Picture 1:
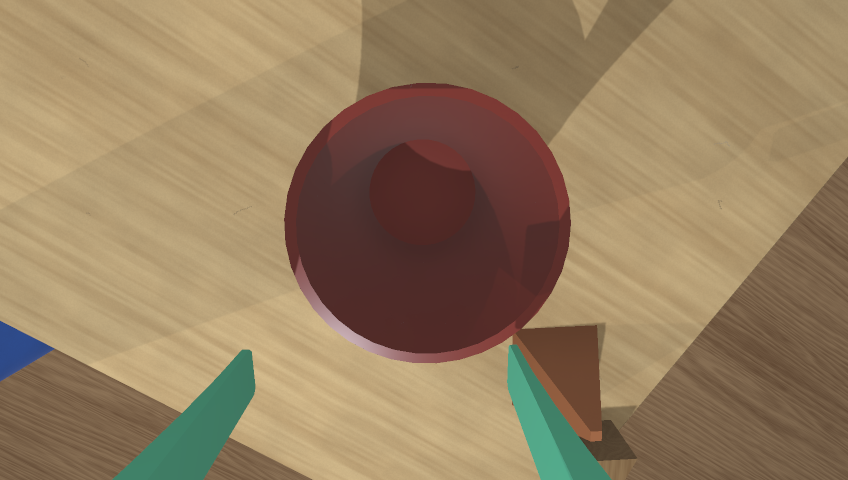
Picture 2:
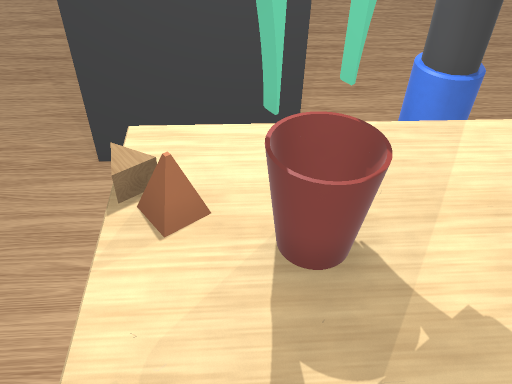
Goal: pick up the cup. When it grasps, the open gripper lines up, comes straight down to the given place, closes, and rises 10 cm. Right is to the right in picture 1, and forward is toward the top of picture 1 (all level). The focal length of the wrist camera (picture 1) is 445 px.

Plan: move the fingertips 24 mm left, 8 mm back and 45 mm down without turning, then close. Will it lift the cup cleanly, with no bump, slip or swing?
No
